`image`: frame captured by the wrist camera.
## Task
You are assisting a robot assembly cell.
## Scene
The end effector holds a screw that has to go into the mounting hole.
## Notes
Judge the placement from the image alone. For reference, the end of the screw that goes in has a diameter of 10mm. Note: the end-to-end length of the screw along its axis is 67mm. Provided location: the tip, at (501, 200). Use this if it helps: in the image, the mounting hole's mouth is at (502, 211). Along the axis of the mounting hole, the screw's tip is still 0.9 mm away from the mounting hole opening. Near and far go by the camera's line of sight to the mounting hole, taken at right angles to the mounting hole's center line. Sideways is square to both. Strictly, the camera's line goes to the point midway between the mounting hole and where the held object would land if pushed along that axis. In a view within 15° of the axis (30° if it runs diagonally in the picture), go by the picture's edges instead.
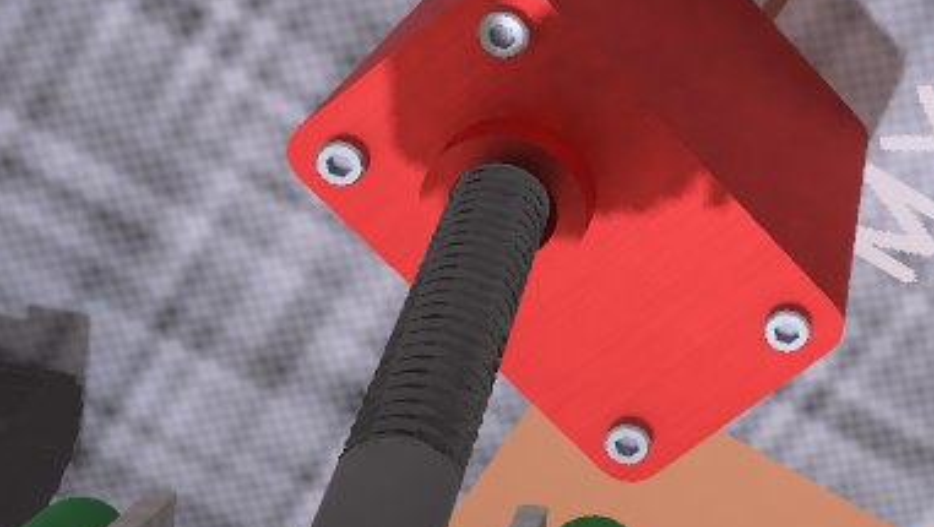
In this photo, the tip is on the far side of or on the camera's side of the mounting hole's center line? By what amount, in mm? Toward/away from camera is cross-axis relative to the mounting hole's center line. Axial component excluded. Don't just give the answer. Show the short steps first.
Tip at (501, 200), mounting hole at (502, 211)
Gap along the axis ≈ 0.9 mm
Pushed straight in, it lands at (504, 195)
Its miss has a component of 14.7 px towards the camera
Scale that way ≈ 8.59 px/mm
Offset = 14.7 / 8.59 = 1.7 mm
Final answer: Camera's side, 1.7 mm
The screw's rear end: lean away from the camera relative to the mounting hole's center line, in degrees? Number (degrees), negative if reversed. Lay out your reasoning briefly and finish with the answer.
Tip at (501, 200)
30 mm back along its center line: (416, 430)
If it were straight, that would be at (389, 386)
The difference has a component of 31.5 px away from the camera
At about 10.25 px/mm, that's 31.5 / 10.25 = 3.1 mm
Its rear end leans asin(3.1 / 30) = 6° that way, so its tip points towards the camera
Final answer: 6
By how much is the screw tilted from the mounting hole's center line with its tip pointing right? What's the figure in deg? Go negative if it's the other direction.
-7
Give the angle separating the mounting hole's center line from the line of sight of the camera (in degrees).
34 degrees
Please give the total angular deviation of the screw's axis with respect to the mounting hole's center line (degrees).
9 degrees
